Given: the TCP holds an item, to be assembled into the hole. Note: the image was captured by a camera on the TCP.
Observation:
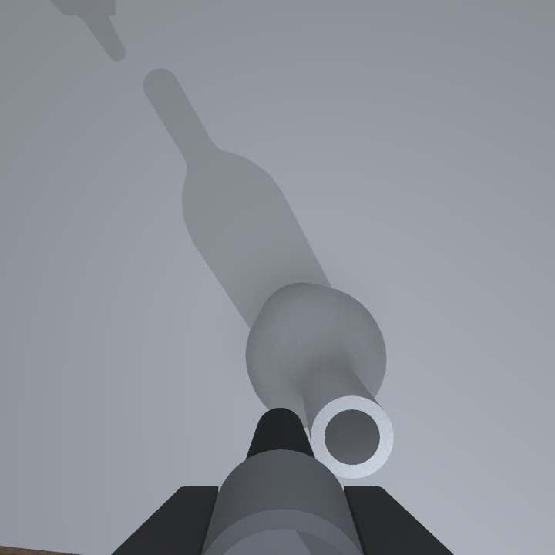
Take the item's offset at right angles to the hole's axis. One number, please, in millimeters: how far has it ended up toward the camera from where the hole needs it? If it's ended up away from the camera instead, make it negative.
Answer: +10 mm
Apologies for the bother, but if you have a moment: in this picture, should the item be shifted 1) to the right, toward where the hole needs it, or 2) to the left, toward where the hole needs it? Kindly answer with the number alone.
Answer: 1
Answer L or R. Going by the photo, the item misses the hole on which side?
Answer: L
